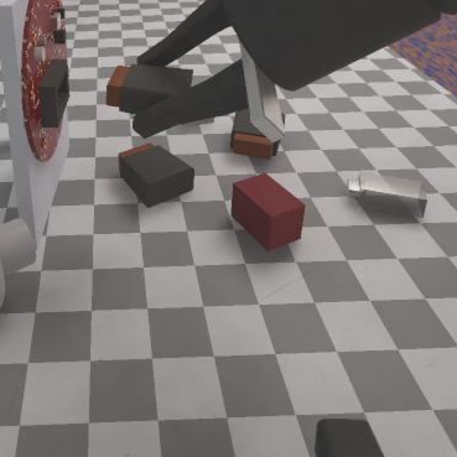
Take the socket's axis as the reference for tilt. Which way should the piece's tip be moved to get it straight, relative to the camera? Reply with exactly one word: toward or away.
toward

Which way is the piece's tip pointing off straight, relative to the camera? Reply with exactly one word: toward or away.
away

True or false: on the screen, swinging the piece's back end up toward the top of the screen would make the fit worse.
False

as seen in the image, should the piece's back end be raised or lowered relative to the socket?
it should be raised.

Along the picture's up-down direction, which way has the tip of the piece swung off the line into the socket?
Upward

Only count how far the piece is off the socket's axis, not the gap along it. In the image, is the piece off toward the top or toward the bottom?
Top

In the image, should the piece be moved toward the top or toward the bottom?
Bottom

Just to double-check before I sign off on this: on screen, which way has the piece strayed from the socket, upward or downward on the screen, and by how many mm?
Upward, 4.2 mm
